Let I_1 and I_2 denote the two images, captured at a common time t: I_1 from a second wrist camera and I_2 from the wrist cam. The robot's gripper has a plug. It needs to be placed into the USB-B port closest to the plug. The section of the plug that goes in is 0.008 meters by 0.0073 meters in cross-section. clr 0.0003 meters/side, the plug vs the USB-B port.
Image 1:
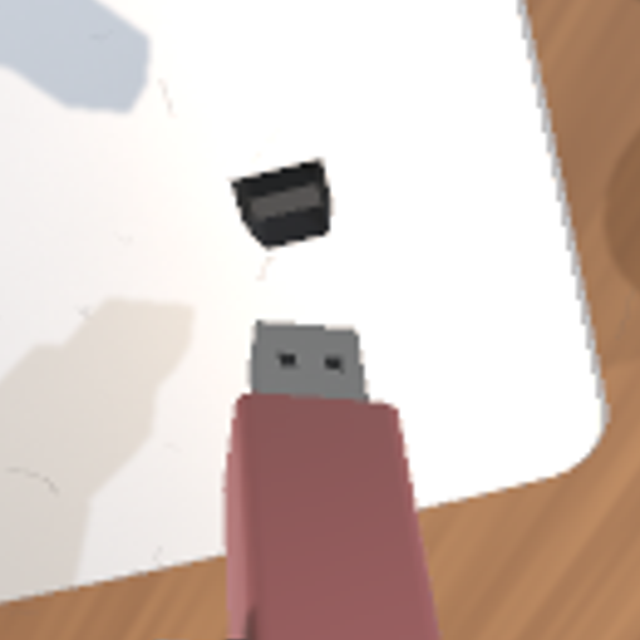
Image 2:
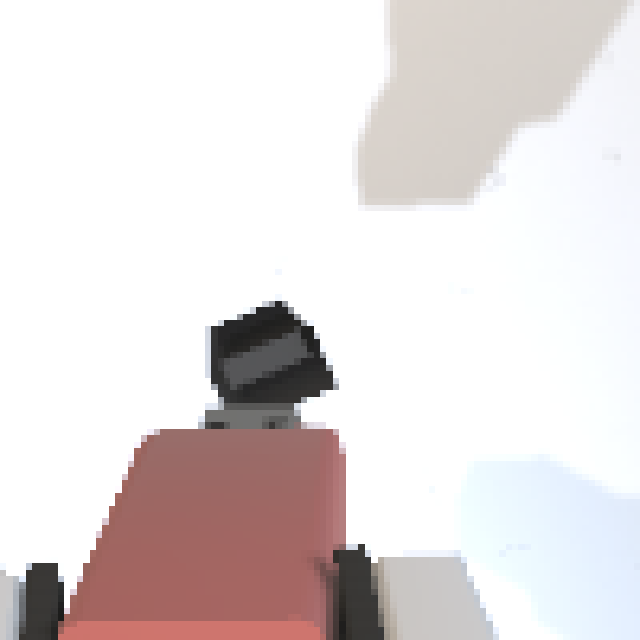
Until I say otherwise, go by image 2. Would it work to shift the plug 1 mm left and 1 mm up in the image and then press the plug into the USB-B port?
No. Twist the plug 21.4° counterclockwise, as seen from its back end. Then make that move, and push it straight in.
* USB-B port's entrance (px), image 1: x=286, y=206
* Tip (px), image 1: x=300, y=362
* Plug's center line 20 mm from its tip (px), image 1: x=316, y=514
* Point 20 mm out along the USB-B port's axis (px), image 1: x=299, y=317
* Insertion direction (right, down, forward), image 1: [-0.02, -0.43, 0.90]
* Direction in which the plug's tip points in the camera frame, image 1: [-0.02, -0.43, 0.90]
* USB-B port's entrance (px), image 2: x=264, y=361
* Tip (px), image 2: x=253, y=461
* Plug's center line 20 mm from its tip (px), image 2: x=234, y=544
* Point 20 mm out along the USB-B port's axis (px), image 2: x=250, y=418
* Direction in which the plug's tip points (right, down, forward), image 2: [0.14, 0.00, 0.99]
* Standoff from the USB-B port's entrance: 29 mm
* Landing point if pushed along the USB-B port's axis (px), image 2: x=272, y=373
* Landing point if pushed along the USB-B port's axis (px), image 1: x=281, y=196
